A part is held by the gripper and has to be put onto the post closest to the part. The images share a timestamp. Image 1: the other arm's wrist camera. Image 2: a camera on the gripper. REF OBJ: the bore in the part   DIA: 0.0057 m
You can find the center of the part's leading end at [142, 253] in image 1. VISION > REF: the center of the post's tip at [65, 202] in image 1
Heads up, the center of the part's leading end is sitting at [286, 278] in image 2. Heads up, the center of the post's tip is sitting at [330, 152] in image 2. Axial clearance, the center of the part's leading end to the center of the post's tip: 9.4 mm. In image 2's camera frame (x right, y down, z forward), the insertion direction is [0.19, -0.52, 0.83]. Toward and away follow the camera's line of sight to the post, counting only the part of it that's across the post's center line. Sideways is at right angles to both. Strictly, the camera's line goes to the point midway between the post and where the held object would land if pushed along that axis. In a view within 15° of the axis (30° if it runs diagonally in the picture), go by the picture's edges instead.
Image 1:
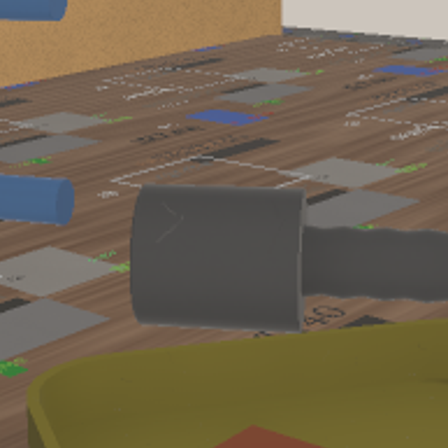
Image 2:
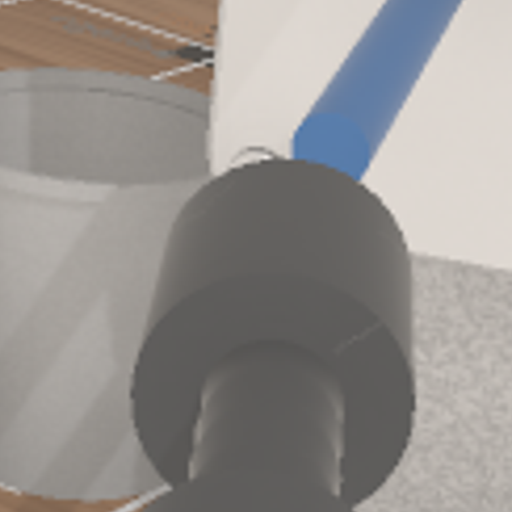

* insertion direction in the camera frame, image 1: [-0.91, -0.06, 0.40]
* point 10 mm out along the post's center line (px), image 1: [147, 208]
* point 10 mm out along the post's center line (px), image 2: [298, 203]

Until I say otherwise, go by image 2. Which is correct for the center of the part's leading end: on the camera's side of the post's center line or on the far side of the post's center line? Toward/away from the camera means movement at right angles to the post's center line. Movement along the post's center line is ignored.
far side

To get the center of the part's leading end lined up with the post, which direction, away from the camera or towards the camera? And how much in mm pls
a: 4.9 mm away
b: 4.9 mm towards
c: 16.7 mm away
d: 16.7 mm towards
b
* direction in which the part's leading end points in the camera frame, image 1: [-0.97, -0.02, 0.24]
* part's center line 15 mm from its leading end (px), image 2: [275, 382]
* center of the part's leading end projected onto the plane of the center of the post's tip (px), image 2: [317, 226]
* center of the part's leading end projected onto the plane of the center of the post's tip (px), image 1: [65, 246]
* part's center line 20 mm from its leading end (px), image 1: [322, 261]

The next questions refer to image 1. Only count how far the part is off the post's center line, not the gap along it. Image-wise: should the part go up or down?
Up

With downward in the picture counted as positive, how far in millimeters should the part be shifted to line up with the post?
-5.1 mm
